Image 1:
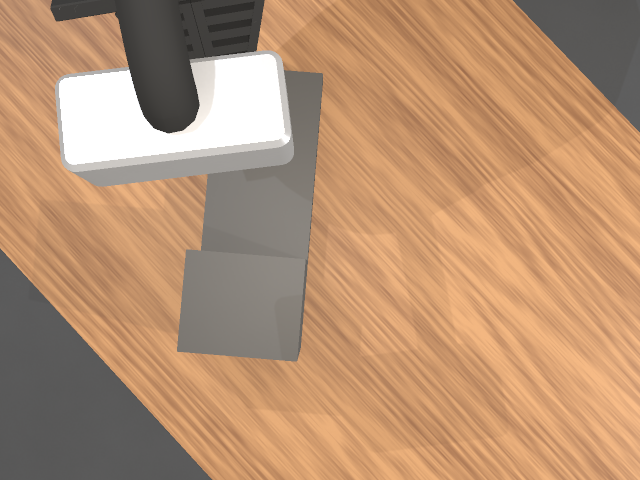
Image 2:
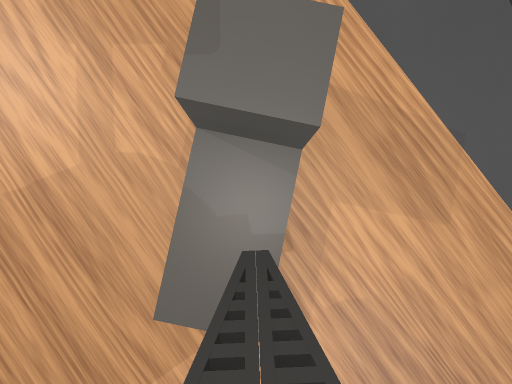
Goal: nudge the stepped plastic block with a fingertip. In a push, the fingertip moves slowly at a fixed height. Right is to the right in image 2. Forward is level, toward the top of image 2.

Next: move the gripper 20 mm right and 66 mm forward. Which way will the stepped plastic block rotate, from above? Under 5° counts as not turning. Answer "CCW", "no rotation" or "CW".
CCW

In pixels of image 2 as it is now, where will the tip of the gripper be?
[308, 87]

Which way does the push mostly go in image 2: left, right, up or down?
up

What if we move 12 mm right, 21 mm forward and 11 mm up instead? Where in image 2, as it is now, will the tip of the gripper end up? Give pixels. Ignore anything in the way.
[292, 205]
